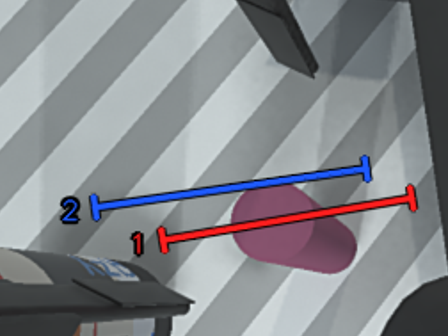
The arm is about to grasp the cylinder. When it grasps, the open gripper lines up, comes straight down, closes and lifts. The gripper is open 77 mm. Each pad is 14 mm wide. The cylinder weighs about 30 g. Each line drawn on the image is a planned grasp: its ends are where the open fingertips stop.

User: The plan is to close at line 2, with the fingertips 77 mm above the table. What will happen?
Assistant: A finger catches its edge, and pushes it aside.
